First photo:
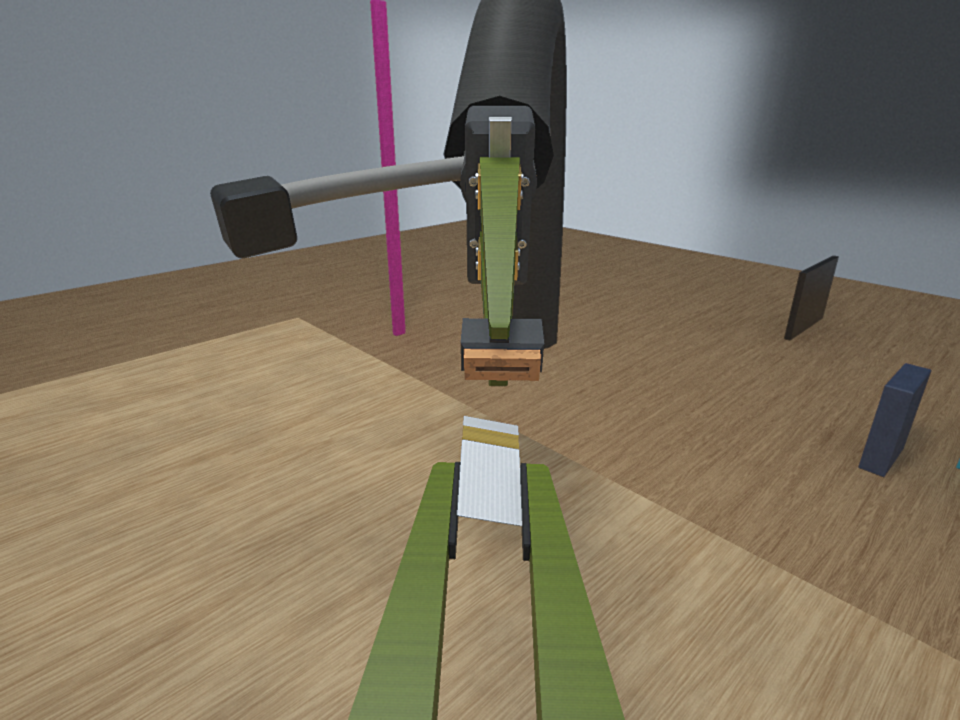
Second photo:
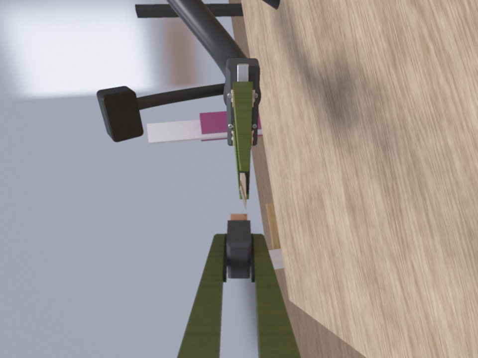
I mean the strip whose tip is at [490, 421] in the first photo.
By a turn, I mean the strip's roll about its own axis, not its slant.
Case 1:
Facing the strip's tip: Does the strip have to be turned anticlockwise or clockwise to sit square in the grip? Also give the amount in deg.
Clockwise, 12.9°
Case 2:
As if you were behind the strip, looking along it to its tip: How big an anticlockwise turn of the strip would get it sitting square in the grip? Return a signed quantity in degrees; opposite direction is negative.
12.9
